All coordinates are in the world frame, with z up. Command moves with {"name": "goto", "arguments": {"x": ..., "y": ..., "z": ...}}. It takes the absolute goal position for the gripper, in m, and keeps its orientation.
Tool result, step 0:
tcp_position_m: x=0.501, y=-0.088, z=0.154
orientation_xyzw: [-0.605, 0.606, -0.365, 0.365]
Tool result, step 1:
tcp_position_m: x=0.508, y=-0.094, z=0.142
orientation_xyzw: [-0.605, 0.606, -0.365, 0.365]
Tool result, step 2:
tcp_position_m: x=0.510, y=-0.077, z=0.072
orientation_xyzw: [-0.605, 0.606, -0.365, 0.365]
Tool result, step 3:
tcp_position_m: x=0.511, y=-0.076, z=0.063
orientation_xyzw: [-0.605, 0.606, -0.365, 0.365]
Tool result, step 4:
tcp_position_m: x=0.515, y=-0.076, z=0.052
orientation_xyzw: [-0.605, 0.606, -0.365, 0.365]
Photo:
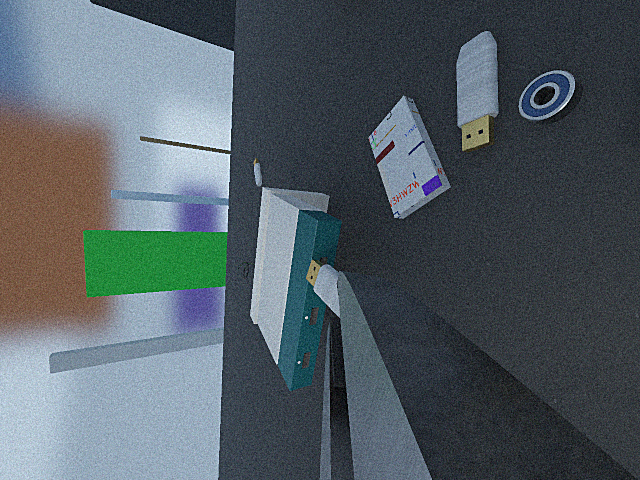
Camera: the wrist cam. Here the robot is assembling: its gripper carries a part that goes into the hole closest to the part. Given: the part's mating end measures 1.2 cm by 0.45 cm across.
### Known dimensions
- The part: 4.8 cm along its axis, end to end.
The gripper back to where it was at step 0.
{"name": "goto", "arguments": {"x": 0.501, "y": -0.088, "z": 0.154}}
